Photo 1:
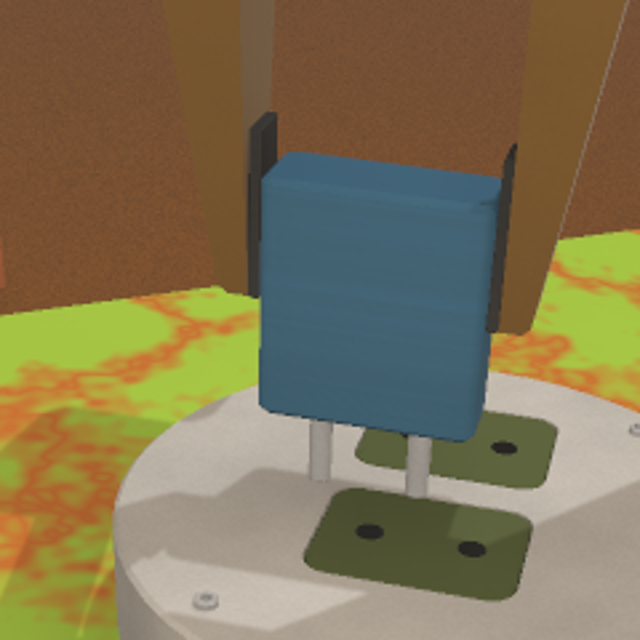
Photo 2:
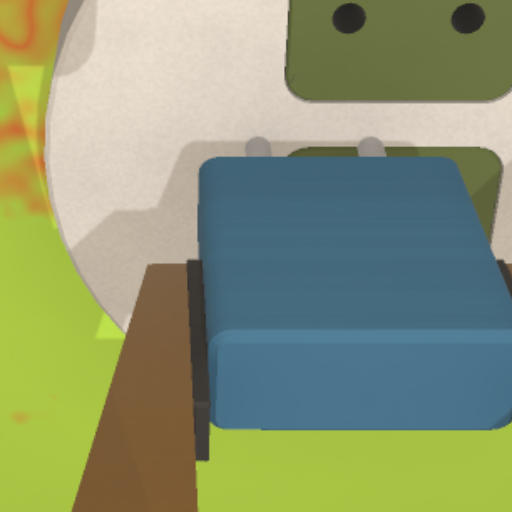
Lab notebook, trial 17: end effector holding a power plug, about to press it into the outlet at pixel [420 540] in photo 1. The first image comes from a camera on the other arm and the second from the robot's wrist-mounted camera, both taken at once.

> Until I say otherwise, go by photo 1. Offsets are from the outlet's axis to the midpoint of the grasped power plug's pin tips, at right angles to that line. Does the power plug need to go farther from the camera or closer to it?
Closer to the camera, by 18 mm.
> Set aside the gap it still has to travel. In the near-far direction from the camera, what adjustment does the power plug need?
Move it nearer the camera.
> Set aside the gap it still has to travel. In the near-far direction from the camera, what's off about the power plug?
It's too far from the camera.
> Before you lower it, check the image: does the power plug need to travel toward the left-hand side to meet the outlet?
No
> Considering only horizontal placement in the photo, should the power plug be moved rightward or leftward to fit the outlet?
It should be moved rightward.
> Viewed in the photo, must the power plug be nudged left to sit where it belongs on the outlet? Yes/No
No
